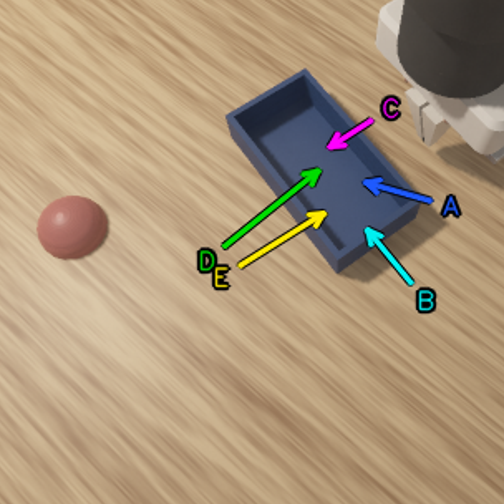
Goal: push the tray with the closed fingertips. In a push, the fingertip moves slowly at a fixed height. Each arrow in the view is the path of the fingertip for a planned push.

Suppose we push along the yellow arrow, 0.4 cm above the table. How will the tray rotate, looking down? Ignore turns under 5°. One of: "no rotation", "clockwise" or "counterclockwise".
counterclockwise
